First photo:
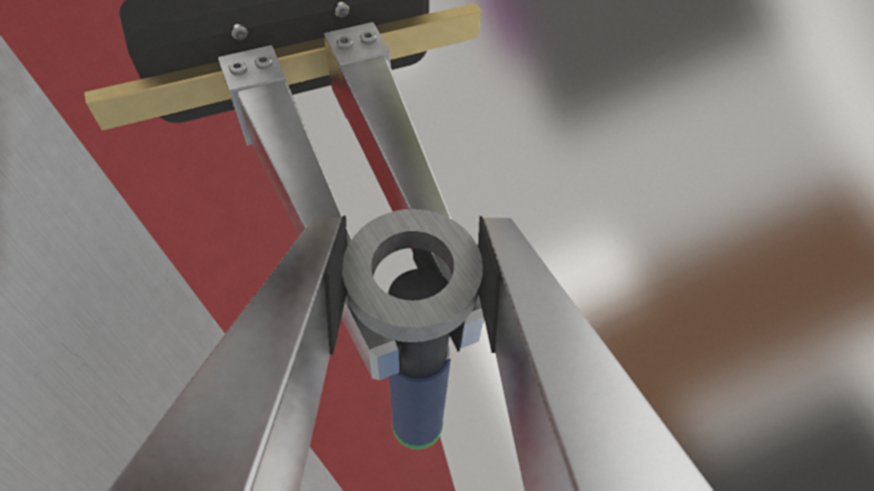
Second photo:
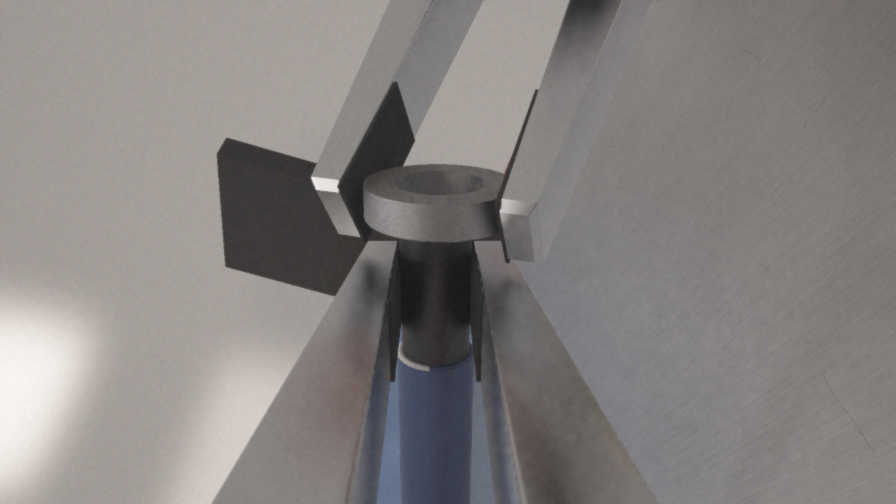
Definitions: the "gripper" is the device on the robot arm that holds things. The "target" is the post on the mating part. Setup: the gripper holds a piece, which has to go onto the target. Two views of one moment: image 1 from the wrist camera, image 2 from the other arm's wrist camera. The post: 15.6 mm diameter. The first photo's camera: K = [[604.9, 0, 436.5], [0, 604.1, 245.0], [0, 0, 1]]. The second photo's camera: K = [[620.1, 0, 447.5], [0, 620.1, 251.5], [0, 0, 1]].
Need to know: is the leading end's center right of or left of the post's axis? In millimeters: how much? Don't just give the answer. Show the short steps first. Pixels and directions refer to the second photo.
Leading end at (439, 216), post at (435, 225)
Gap along the axis ≈ 3.0 mm
Pushed straight on, it lands at (439, 230)
Its miss has a component of 3.9 px right
Scale that way ≈ 4.73 px/mm
Offset = 3.9 / 4.73 = 0.8 mm
Final answer: Right, 0.8 mm
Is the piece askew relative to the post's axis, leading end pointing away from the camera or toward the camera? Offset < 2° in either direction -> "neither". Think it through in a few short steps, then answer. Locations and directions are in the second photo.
Leading end at (439, 216)
10 mm back along its center line: (440, 169)
If it were straight, that would be at (439, 169)
The difference has a component of 0.0 px toward the camera
At about 1.22 px/mm, that's 0.0 / 1.22 = 0.0 mm
Its tail end leans asin(0.0 / 10) = 0° that way
Final answer: neither
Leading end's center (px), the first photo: (412, 281)
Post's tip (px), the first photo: (420, 296)
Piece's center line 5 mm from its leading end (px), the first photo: (412, 269)
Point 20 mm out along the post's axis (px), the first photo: (421, 248)
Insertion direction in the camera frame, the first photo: [-0.03, 0.57, 0.82]
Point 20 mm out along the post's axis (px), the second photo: (435, 131)
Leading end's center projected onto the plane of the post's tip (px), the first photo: (412, 287)
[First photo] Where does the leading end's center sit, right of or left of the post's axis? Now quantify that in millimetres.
Left, 1.8 mm
